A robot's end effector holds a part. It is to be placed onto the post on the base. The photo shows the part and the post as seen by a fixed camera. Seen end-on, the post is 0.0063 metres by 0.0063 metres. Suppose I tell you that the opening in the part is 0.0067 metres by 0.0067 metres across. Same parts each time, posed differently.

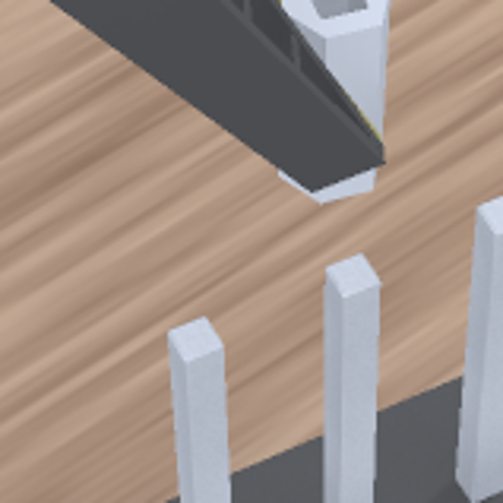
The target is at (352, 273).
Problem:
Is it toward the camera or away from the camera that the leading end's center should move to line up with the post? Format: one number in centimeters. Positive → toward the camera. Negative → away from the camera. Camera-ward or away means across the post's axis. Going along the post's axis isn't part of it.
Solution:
-0.17
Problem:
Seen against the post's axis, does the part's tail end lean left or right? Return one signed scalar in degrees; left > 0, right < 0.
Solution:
-1.1
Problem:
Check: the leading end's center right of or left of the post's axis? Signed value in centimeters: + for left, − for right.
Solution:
0.35

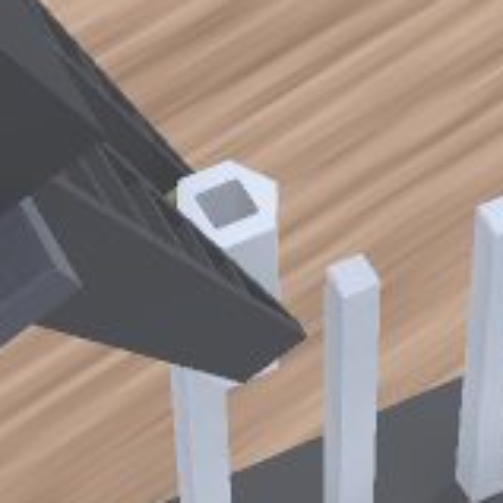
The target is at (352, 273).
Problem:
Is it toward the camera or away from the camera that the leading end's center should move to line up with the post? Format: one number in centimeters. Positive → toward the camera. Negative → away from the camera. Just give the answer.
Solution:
-1.47
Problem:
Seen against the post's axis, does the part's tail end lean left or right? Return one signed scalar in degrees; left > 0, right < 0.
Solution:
0.0
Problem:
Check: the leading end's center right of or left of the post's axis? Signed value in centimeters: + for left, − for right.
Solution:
1.77

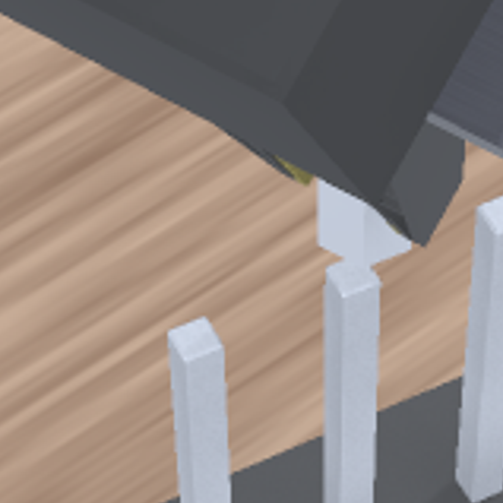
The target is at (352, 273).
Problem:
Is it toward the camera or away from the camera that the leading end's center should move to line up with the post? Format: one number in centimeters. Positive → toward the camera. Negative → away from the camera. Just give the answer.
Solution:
0.06
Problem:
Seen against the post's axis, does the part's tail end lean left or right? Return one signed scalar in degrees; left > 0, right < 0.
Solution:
0.0
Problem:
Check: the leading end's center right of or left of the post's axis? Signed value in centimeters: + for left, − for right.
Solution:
-0.17

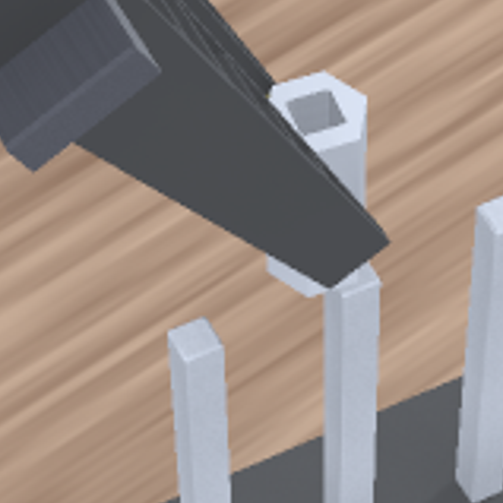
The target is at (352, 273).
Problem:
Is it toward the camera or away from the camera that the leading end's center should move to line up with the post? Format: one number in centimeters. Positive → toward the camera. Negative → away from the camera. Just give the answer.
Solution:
0.14
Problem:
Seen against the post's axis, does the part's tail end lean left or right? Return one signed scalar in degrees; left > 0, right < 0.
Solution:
0.0
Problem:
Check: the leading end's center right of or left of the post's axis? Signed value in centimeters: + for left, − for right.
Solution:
0.55

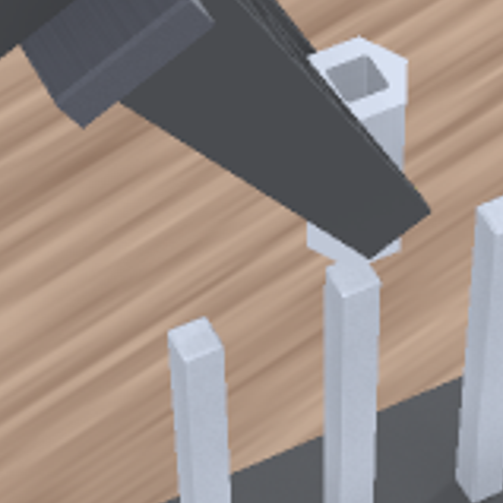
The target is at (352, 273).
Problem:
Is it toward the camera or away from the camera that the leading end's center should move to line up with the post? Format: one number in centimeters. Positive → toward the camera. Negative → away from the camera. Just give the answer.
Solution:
0.00
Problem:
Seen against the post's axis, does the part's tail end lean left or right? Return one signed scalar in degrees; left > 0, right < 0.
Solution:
0.1
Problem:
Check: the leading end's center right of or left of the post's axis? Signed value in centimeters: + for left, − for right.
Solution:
-0.01
